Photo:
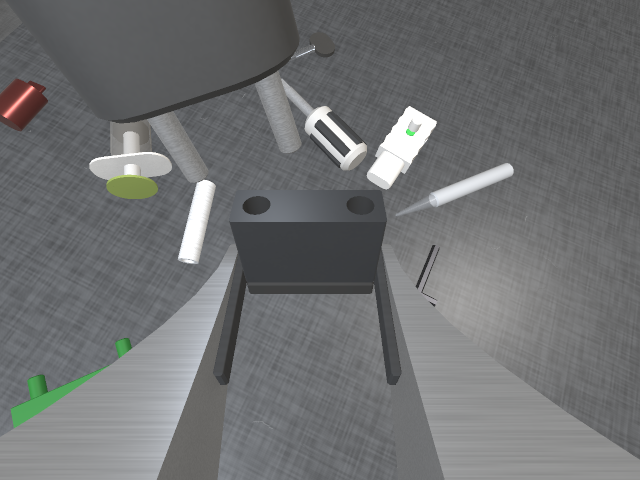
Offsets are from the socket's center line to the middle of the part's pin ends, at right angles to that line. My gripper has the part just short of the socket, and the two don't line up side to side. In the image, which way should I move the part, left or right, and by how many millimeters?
Right, 11 mm

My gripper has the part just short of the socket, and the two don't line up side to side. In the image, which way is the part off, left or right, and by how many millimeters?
Left, 11 mm

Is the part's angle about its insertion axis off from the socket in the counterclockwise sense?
Yes.

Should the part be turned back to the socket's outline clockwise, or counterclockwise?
clockwise

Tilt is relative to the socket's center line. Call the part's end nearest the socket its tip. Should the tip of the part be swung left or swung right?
It should be swung left.

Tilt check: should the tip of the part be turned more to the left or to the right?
left

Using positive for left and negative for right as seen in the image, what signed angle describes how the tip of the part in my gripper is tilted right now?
-13°

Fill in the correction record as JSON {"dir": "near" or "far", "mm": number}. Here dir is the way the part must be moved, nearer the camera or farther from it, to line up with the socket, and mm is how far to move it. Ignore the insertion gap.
{"dir": "near", "mm": 11}

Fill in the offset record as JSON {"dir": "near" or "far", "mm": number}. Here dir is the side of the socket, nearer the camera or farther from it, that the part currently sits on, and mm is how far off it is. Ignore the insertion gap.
{"dir": "far", "mm": 11}
